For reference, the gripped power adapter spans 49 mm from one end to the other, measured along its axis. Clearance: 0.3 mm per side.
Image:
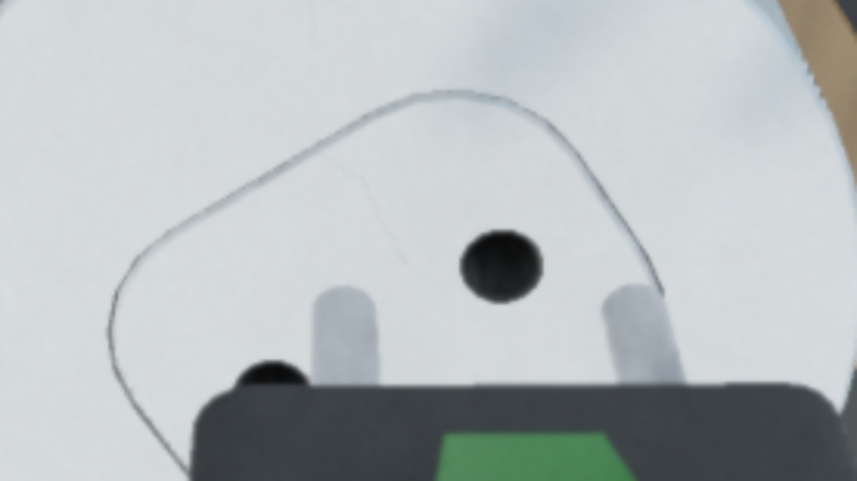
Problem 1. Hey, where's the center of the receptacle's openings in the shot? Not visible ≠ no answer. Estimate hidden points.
(386, 331)
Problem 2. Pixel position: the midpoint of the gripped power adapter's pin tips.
(488, 308)
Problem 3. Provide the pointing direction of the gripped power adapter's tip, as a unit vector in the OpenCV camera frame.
[0.00, -0.39, 0.92]
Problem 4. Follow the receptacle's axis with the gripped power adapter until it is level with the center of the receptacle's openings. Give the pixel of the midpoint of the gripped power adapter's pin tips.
(481, 248)
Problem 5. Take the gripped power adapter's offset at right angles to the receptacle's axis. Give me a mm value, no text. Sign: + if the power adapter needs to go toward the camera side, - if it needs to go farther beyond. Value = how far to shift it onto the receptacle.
-6.0
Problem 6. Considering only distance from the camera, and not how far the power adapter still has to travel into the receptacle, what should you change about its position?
Move it farther from the camera
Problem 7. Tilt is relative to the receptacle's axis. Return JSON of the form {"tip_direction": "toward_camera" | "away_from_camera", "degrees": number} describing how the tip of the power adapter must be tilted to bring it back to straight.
{"tip_direction": "away_from_camera", "degrees": 3}
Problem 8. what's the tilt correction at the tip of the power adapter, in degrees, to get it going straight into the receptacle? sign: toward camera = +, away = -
-3°
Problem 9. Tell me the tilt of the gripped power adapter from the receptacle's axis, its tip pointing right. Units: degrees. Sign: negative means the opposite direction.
-1
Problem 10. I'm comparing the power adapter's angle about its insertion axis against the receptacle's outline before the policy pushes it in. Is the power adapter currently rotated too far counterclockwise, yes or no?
No.
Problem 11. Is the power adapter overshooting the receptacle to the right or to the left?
right
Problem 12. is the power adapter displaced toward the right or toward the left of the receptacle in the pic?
toward the right
